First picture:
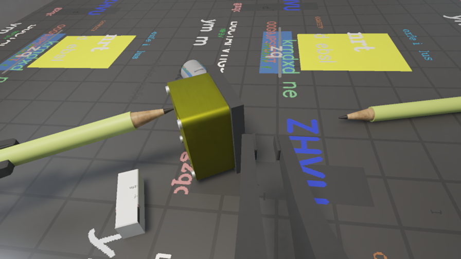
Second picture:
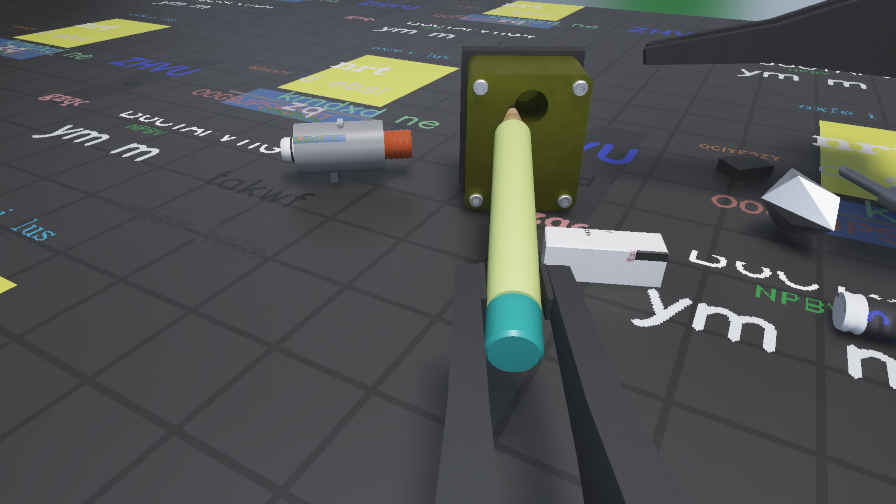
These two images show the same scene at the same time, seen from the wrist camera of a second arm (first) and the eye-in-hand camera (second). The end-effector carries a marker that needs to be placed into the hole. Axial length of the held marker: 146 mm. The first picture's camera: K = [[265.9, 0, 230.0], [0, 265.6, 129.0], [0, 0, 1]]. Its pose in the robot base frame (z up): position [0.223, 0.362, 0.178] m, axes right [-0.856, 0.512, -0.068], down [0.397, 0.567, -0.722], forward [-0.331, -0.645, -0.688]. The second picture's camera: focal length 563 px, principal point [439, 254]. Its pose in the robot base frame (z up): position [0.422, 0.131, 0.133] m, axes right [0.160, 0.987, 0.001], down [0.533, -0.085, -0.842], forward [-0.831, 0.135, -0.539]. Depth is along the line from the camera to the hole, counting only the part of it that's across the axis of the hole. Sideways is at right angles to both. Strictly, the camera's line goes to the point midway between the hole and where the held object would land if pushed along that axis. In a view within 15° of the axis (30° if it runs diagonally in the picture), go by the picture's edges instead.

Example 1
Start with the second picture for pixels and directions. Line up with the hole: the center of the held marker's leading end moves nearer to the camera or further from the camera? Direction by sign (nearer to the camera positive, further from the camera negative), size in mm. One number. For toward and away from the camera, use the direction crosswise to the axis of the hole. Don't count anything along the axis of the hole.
-3.7
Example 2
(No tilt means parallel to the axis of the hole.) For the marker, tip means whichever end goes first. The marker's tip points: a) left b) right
b
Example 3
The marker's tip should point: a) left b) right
a
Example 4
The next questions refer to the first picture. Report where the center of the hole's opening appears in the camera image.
[177, 115]
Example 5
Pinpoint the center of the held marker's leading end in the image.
[173, 108]
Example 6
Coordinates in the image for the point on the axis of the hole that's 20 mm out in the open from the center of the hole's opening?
[150, 123]
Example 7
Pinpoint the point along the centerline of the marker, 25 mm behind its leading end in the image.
[141, 118]
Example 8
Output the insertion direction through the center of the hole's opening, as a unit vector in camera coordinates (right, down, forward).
[0.93, -0.29, 0.21]
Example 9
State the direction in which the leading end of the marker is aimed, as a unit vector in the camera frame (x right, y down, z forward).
[0.95, -0.30, 0.09]
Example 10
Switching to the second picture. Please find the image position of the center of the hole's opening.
[531, 106]
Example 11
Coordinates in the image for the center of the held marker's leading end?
[512, 105]
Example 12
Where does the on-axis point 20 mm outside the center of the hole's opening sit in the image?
[536, 122]
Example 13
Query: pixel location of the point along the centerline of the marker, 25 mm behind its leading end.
[512, 130]
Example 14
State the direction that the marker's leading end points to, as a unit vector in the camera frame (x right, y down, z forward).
[0.10, -0.61, 0.79]
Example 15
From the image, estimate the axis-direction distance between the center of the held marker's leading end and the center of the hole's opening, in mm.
1.0 mm
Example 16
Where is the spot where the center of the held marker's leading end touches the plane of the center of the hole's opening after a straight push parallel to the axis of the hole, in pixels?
[512, 104]
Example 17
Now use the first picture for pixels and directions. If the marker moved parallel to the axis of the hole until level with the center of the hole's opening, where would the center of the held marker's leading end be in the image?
[174, 108]
